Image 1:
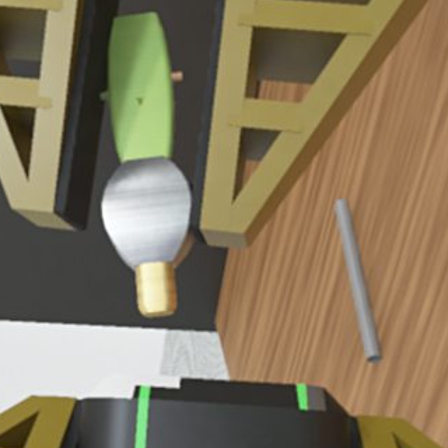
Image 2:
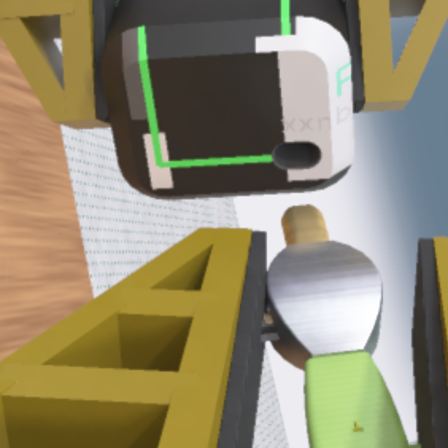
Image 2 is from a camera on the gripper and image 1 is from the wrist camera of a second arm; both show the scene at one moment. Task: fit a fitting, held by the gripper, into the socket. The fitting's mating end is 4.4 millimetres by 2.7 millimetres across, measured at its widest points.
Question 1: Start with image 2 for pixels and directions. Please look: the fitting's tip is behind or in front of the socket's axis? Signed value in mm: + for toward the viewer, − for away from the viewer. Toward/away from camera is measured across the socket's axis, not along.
-1.1

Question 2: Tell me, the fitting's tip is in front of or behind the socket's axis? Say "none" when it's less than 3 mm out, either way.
none

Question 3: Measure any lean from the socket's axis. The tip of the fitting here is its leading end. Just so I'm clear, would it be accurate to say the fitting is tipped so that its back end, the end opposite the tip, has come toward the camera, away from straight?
No

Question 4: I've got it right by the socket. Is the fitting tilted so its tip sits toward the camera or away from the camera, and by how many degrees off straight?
Tip toward the camera, 5°
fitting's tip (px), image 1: (158, 313)
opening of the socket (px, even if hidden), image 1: (154, 386)
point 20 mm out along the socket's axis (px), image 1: (166, 211)
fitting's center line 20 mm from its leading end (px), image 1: (145, 153)
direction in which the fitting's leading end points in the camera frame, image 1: [0.08, 0.95, -0.31]
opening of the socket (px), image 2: (296, 155)
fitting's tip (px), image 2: (300, 212)
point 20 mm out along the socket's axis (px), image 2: (300, 284)
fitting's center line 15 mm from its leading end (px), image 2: (329, 328)
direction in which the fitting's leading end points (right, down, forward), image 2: [-0.16, -0.58, 0.80]
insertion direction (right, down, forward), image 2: [-0.01, -0.52, 0.86]
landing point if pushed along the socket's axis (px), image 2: (298, 163)
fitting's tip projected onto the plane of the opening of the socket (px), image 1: (153, 387)

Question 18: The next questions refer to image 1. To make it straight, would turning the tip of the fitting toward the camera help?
No

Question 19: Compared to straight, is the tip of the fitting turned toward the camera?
Yes
